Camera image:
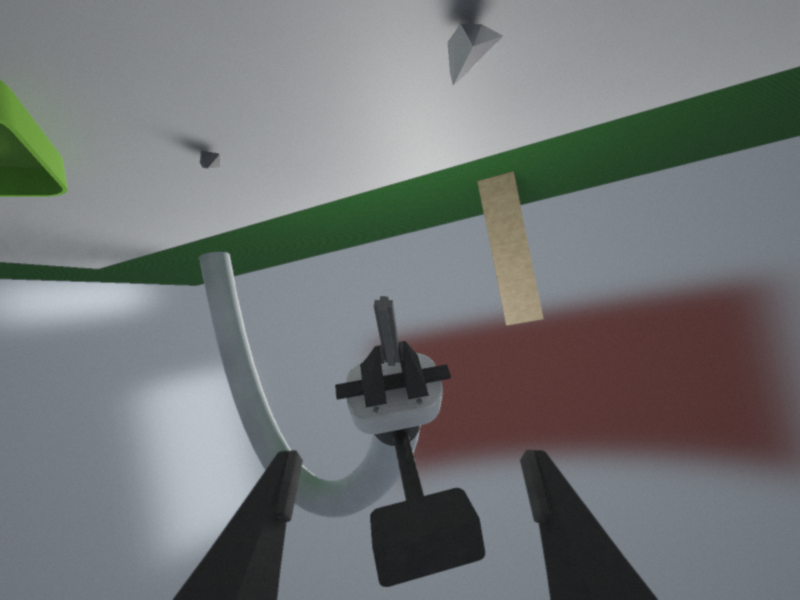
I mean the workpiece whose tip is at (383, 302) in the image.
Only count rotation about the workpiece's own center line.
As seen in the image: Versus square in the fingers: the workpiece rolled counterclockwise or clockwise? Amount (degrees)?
16 degrees clockwise

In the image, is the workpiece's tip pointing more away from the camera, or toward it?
toward
